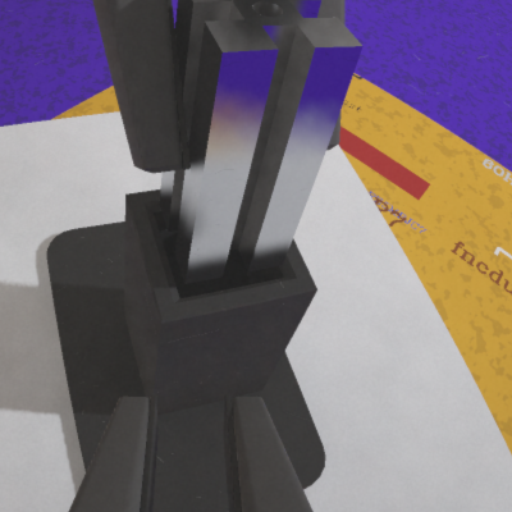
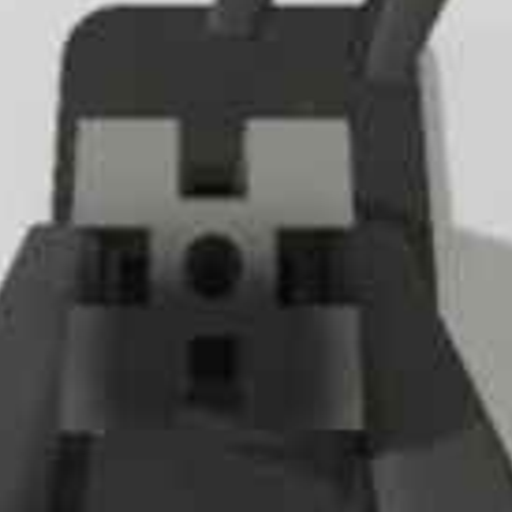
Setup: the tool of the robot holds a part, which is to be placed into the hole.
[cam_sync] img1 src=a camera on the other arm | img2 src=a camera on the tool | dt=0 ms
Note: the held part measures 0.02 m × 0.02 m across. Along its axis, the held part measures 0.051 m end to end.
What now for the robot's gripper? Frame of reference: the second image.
It's lined up and straight, so push it straight in.
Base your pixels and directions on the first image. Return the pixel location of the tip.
(219, 234)
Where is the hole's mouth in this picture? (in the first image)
(218, 239)
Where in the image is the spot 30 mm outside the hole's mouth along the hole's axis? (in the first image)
(242, 128)
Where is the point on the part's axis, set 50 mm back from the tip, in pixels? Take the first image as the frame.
(266, 13)
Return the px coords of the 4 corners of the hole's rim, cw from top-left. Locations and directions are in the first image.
(153, 207), (249, 192), (286, 272), (180, 294)
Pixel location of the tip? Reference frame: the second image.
(212, 282)
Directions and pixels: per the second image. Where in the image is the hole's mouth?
(212, 282)
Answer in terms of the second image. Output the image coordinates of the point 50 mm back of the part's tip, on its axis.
(213, 266)
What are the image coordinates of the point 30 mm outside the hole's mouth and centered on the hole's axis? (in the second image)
(212, 274)
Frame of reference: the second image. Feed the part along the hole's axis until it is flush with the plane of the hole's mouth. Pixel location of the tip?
(212, 282)
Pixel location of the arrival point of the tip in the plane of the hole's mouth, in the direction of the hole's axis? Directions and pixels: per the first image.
(218, 239)
